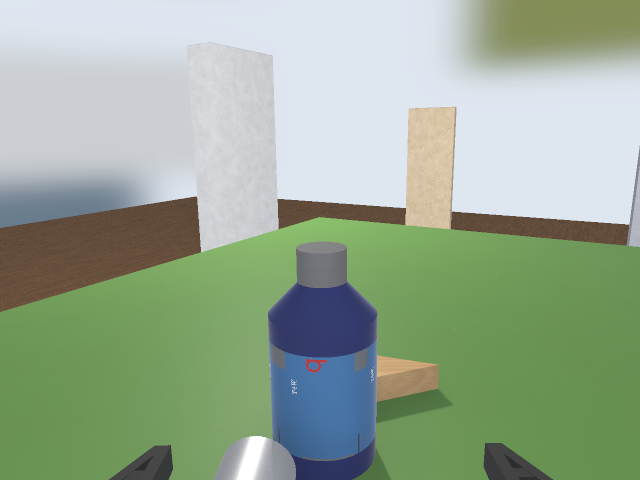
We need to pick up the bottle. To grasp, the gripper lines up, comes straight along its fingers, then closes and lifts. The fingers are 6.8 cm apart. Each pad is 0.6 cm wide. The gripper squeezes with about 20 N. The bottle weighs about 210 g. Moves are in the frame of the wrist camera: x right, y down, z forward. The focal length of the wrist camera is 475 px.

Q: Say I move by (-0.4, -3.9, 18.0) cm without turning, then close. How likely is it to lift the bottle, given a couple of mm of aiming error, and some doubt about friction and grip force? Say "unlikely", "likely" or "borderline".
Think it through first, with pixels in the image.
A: Open fingertips: (258, 253) and (372, 252)
Their height above the table: 11.7 cm
Way in: clear.
The fingers overlap it by 3.6 cm from their tips.
Width at the pads: 2.7 cm
Once gripped, the pads press on it head-on.
Weight: about 210 g
Center of mass: (323, 370)
The pads can hold that.
Answer: likely
